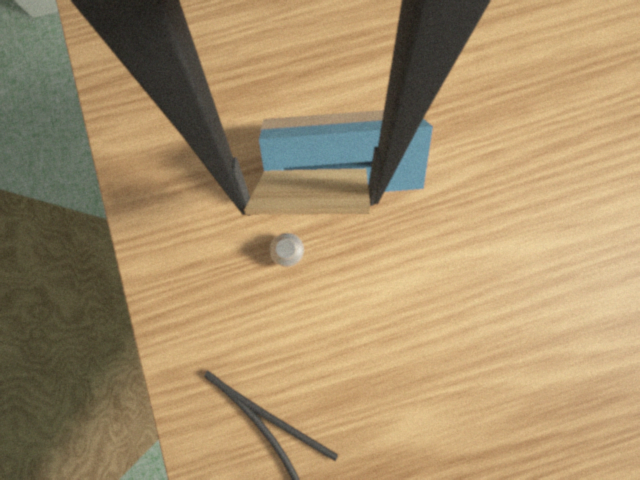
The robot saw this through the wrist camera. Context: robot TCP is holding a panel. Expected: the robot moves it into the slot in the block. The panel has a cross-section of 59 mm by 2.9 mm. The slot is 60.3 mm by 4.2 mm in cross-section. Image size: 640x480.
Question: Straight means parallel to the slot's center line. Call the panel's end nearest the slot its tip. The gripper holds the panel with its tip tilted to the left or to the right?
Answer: The tip is tilted to the right.
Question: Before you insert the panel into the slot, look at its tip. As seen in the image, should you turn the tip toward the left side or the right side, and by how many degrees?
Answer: The left side, 8 degrees
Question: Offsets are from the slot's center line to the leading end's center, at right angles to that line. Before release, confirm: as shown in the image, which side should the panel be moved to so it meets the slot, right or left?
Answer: Right
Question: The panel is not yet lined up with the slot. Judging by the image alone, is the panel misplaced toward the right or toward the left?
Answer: Toward the left
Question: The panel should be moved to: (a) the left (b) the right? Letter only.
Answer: b
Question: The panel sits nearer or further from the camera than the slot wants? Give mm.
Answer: Nearer, 10 mm.
